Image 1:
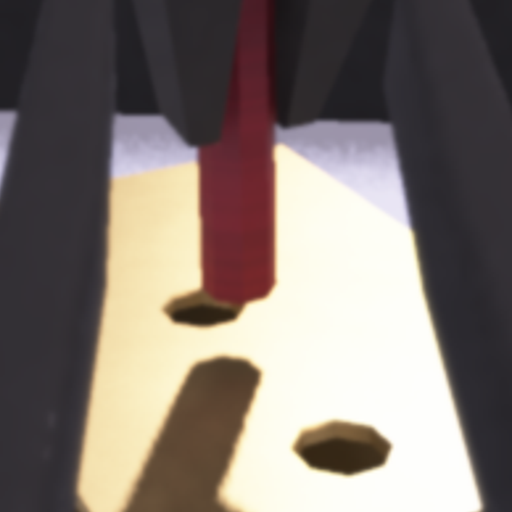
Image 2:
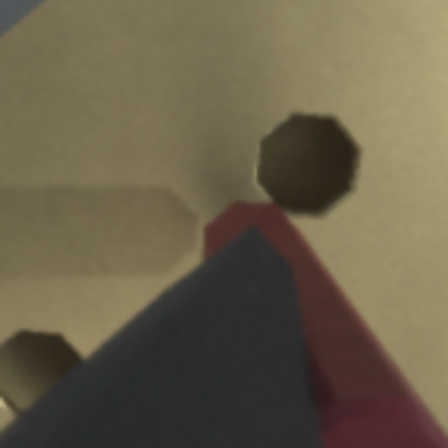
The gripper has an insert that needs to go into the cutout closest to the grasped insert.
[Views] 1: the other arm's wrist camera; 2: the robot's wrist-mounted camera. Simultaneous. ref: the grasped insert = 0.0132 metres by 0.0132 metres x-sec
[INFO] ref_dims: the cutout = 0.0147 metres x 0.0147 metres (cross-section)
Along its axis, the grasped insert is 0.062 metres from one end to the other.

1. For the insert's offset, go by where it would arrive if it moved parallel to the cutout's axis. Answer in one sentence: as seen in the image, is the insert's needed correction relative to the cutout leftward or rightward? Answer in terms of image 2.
Its needed correction is rightward.
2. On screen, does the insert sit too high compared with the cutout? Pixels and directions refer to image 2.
No
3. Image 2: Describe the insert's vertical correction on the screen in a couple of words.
Move it up
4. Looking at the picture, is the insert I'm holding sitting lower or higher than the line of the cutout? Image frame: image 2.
lower
